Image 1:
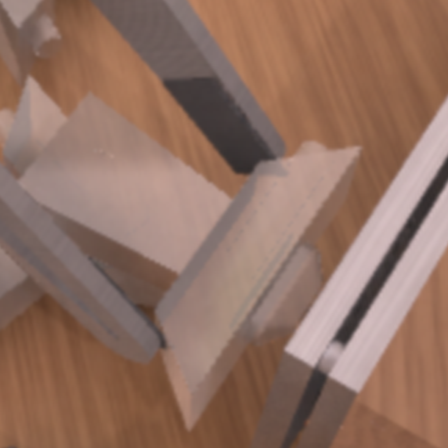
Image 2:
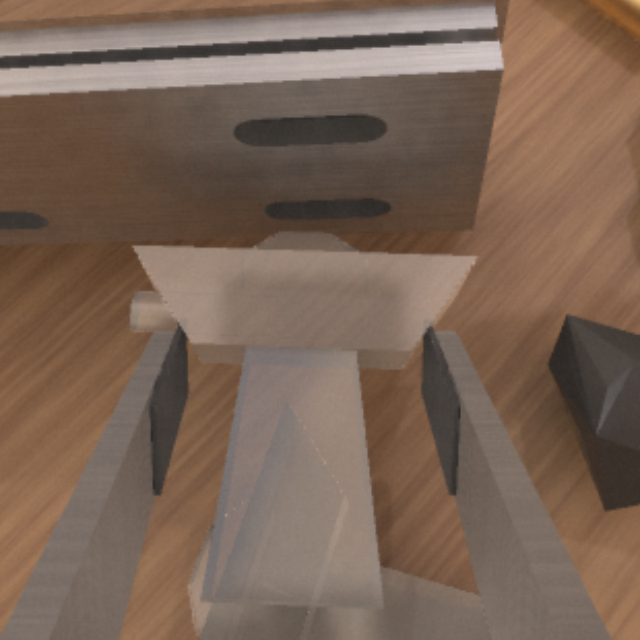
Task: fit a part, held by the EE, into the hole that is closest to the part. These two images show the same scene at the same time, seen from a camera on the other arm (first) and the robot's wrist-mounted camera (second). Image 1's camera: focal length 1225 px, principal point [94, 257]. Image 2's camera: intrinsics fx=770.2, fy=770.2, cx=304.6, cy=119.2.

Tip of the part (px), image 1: [308, 309]
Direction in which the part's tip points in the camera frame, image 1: [0.82, 0.50, -0.27]
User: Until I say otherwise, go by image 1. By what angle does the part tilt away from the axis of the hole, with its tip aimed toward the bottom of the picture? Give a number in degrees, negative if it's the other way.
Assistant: 1
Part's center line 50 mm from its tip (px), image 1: [85, 177]
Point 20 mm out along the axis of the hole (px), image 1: [226, 284]
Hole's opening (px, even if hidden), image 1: [321, 338]
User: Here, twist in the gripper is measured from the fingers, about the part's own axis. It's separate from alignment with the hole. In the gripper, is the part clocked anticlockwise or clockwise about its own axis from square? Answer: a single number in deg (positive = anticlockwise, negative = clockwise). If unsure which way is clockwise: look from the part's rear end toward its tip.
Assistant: 0
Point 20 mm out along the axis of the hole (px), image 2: [327, 315]
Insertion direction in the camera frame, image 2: [0.01, -0.86, 0.51]
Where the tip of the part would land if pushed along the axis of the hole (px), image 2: [306, 210]
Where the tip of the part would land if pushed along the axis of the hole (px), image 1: [332, 322]
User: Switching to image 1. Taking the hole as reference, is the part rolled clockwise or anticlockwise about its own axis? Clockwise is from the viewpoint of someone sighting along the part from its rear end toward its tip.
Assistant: Clockwise
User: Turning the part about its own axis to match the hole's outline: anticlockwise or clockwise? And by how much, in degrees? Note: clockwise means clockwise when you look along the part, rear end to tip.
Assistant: Anticlockwise, 7°
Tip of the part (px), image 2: [305, 235]
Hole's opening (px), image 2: [327, 209]
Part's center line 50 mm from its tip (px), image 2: [294, 545]
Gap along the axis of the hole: 5.0 mm
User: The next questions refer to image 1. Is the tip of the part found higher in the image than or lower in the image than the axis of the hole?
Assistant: Higher
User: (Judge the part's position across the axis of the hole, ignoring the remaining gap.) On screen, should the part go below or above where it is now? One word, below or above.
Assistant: below
